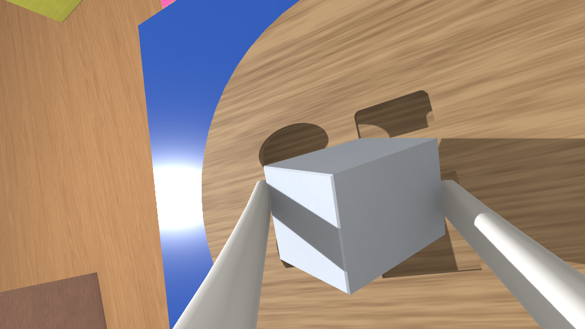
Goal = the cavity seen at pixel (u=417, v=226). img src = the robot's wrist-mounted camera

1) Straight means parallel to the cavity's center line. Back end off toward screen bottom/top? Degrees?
Toward screen bottom, 16°
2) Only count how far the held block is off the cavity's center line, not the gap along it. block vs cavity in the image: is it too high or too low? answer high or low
high
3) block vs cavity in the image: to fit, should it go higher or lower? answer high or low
low
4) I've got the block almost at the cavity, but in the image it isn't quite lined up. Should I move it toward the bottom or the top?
bottom
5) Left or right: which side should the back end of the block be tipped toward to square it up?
Right
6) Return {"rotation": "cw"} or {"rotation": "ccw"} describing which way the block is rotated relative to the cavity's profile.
{"rotation": "cw"}
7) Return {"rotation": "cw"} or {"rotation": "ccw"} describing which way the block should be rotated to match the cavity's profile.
{"rotation": "ccw"}
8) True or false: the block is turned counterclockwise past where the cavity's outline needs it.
False
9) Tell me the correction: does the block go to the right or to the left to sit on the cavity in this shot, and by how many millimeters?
To the right, 1 millimeter
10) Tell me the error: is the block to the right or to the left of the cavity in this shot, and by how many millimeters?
To the left, 1 millimeter
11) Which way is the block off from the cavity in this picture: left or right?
left
